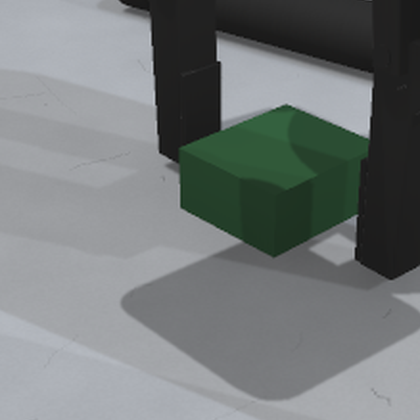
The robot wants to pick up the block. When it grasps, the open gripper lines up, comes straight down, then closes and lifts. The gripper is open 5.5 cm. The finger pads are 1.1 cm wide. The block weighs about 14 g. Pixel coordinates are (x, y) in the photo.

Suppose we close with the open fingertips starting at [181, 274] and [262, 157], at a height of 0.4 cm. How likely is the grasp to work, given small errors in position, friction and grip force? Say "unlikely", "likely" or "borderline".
unlikely
